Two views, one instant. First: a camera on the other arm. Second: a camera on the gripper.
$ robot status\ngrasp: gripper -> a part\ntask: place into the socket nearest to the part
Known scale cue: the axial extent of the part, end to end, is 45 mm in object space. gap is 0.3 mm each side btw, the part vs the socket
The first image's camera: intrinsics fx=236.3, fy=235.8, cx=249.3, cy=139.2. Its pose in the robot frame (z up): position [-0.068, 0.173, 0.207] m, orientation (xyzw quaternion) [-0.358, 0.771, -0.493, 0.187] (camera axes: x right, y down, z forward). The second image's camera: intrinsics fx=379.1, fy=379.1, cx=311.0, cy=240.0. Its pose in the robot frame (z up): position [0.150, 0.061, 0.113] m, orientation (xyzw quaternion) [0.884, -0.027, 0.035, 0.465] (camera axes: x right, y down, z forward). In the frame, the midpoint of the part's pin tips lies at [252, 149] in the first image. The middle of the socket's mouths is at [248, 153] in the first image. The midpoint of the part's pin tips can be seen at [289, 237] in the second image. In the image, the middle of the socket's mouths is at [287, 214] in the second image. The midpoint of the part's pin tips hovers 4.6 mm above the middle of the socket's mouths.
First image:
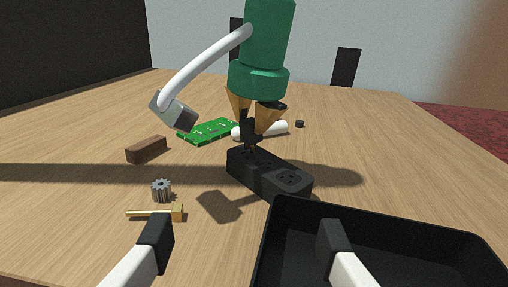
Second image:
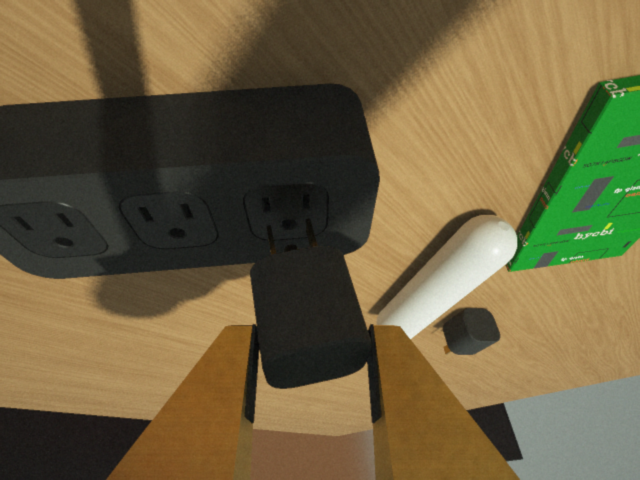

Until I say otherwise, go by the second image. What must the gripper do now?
Tilt the part's tail end 7° left and 3° farther from the camera, pivoting on its tip. Move the part 7 mm closer to the camera. Then guide it straight in.
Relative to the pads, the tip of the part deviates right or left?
Left
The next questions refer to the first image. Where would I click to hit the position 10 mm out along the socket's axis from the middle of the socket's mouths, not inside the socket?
[249, 147]
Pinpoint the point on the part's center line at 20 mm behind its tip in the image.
[251, 137]
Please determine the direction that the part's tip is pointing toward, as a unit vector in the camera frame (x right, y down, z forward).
[0.06, 0.92, 0.40]
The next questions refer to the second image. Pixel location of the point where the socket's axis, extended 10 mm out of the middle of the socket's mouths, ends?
[289, 239]
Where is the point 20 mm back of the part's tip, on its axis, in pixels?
[300, 287]
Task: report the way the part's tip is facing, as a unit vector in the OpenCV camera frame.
[-0.21, -0.77, 0.60]
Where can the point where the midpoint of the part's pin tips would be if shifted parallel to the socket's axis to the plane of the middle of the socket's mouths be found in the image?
[288, 226]
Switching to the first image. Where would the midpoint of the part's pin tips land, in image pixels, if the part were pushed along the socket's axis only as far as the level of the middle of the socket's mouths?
[251, 152]
